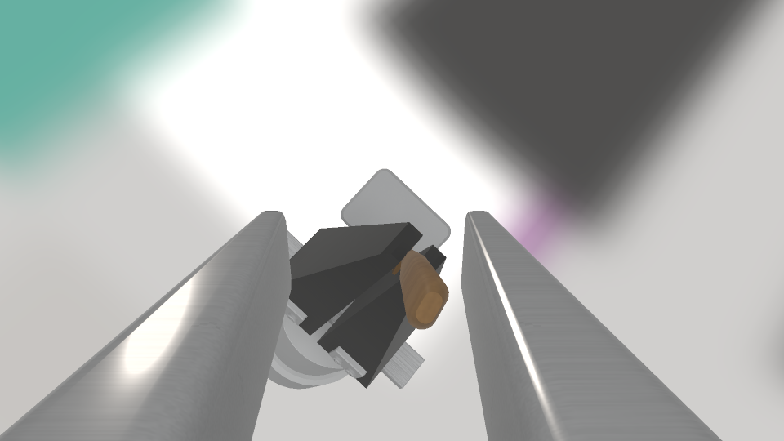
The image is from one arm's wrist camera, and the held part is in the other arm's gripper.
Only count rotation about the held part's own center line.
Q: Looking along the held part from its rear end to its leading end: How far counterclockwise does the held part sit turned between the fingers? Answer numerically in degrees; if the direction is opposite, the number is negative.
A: -14
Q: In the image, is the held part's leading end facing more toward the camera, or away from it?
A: Toward
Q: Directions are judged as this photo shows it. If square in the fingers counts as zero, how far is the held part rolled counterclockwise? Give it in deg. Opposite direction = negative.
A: 14
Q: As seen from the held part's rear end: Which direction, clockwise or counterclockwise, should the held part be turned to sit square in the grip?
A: Counterclockwise
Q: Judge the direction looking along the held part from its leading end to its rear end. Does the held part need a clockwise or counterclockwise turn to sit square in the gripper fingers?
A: Clockwise
